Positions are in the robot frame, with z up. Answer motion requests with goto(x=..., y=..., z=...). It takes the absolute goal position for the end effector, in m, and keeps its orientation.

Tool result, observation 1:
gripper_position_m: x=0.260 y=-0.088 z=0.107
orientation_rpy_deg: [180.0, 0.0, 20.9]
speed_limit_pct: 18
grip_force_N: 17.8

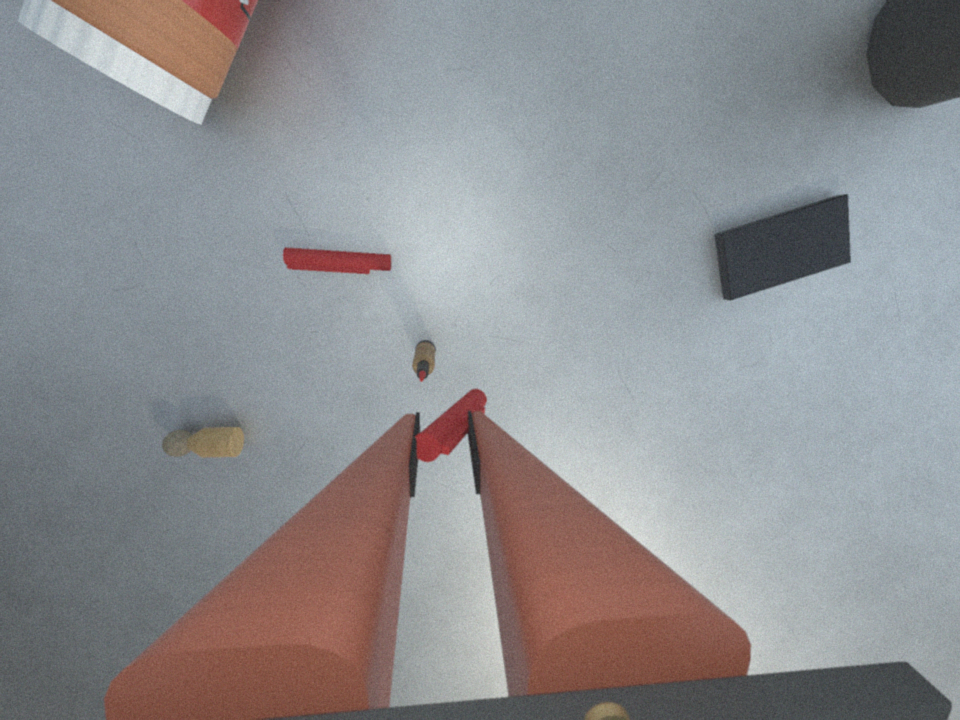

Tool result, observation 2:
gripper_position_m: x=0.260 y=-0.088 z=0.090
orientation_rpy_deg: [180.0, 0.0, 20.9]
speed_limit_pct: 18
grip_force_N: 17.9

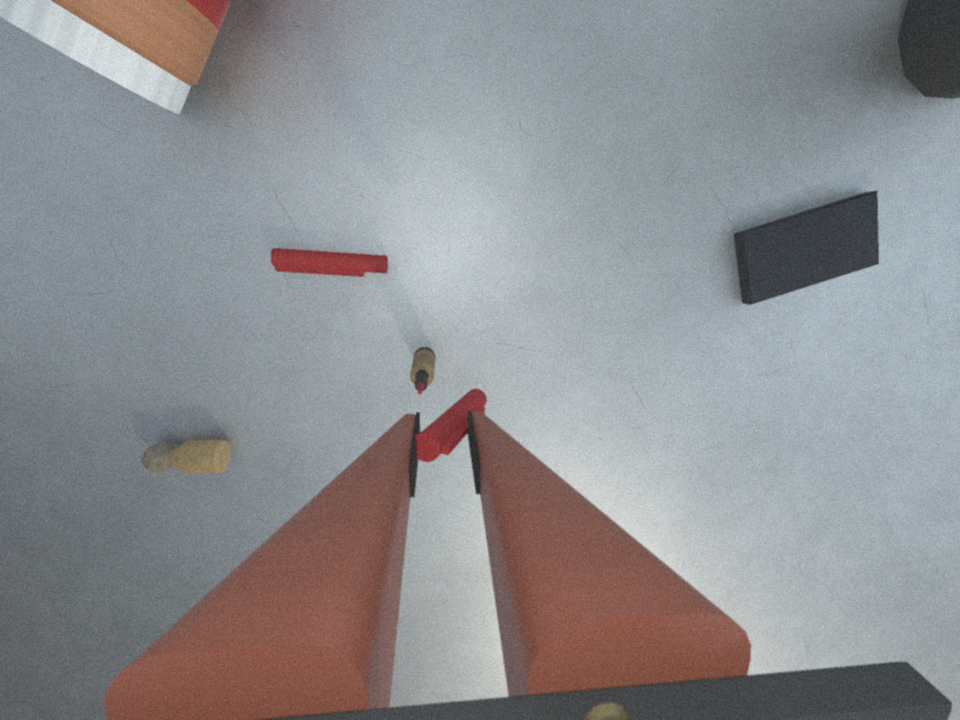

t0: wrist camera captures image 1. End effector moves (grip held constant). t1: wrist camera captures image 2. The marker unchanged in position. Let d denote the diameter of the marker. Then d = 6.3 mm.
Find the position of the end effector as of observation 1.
x=0.260 y=-0.088 z=0.107
